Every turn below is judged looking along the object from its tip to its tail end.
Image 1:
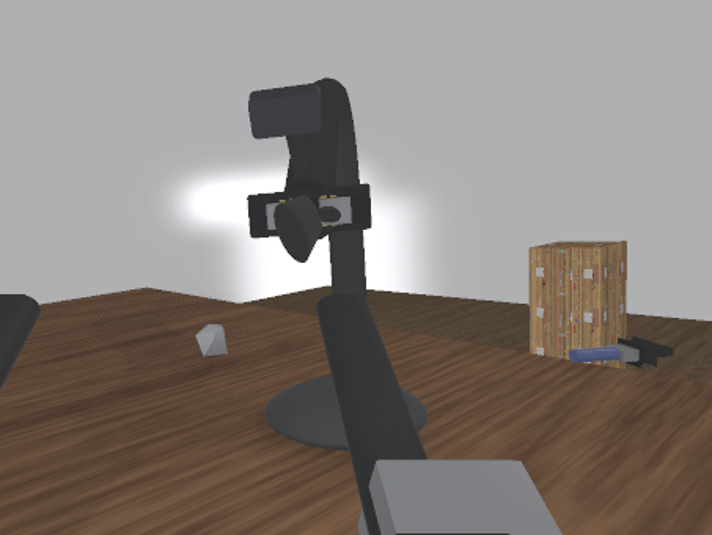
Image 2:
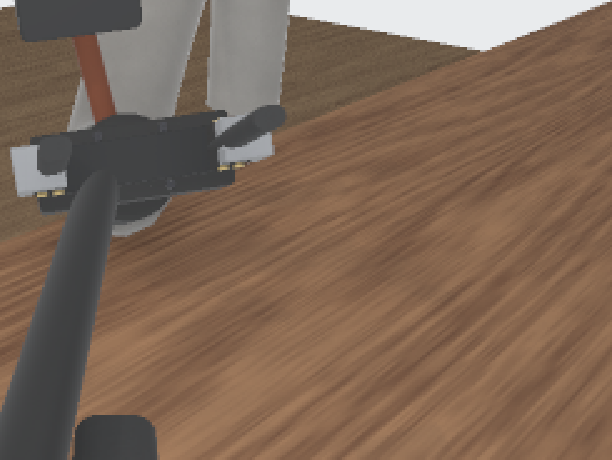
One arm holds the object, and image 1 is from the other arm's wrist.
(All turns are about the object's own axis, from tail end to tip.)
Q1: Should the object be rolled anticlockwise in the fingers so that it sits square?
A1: No
